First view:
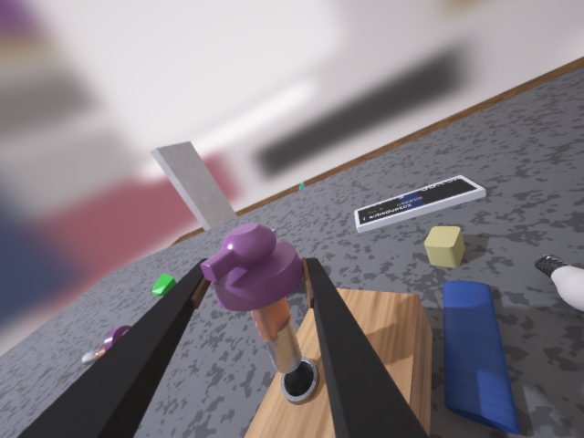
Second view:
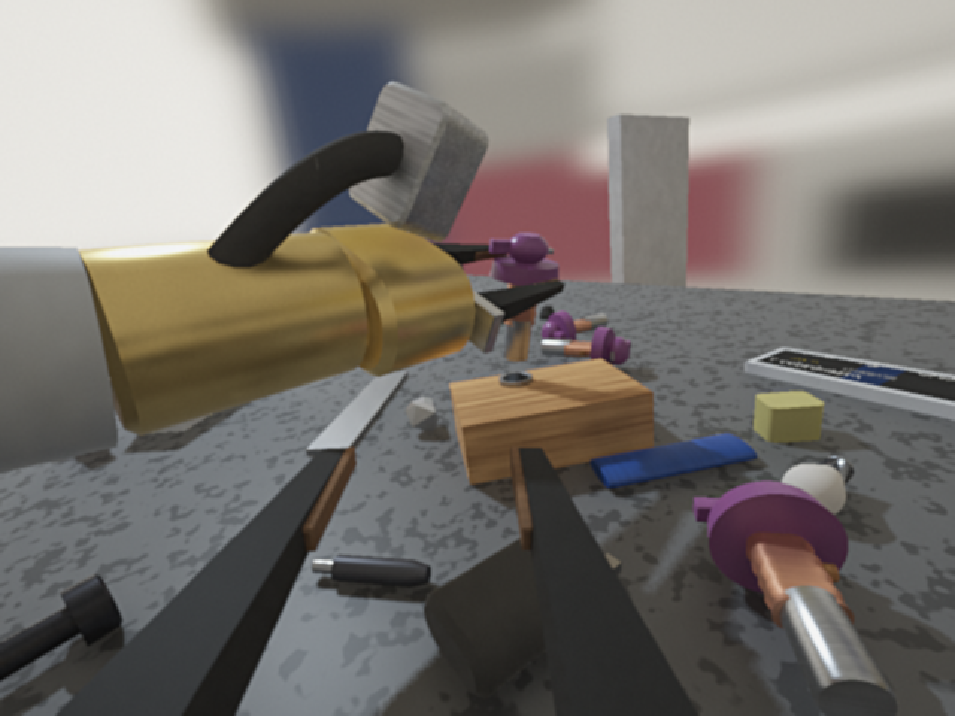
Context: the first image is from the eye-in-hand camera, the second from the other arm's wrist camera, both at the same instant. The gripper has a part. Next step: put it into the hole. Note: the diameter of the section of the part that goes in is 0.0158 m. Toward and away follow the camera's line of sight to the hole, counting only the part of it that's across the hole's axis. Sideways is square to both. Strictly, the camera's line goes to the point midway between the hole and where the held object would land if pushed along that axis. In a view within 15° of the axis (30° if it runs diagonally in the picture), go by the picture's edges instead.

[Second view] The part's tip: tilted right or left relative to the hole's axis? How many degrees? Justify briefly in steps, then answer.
Tip at (515, 357)
50 mm back along its center line: (524, 279)
If it were straight, that would be at (507, 278)
The difference has a component of 15.9 px right
At about 1.69 px/mm, that's 15.9 / 1.69 = 9.4 mm
Its back end leans asin(9.4 / 50) = 11° that way, so its tip points left
Answer: Left, 11 degrees
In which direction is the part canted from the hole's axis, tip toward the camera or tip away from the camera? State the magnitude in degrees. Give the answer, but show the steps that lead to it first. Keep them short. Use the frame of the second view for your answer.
If it were straight, the part would be seen about 73° from end-on
It's seen about 67° from end-on
Its back end leans 73 - 67 = 6° toward the camera, so its tip points away from the camera
Answer: Away, 6 degrees
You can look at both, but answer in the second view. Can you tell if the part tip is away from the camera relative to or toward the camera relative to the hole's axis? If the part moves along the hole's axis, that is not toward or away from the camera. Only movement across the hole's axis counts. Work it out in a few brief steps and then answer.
The second view: tip at (515, 357), hole at (515, 377)
The first view: tip at (287, 359), hole at (298, 377)
Let g be the gap along the axis, d the offset away from the second view's camera, and s the offset to the right in the second view
s ≈ 1.1 mm
In the second view it looks 12.5 mm out along the axis: 0.94 g + 0.34 d = 12.5
In the first view it looks 9.2 mm out along the axis: 0.63 g + 0.76 d + 0.16 s = 9.2
Solving: g = 12.9 mm, d = 1.2 mm
Answer: Away
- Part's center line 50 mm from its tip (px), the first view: (261, 279)
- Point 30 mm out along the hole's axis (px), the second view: (511, 331)
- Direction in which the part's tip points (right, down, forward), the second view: [-0.07, 0.91, 0.41]
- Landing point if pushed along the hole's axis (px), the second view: (517, 376)
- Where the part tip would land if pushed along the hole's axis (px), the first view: (298, 373)
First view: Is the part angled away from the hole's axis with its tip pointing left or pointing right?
Left
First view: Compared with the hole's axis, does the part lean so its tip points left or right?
Left
